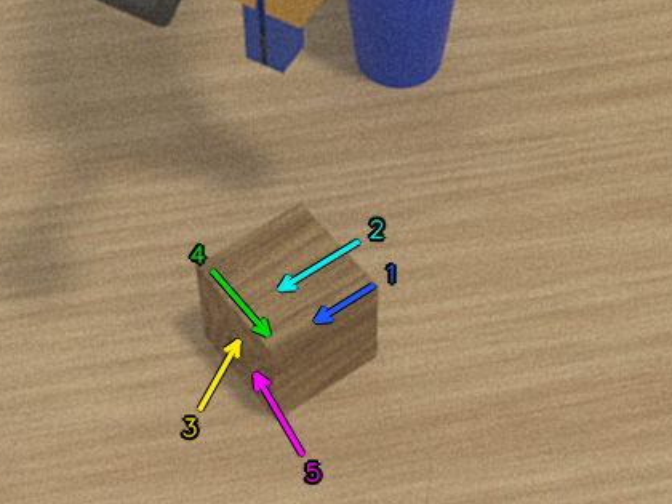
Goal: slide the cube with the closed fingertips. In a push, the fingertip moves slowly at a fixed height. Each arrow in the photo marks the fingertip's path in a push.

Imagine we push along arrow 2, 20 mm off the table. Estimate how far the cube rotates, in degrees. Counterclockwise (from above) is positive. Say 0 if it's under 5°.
28
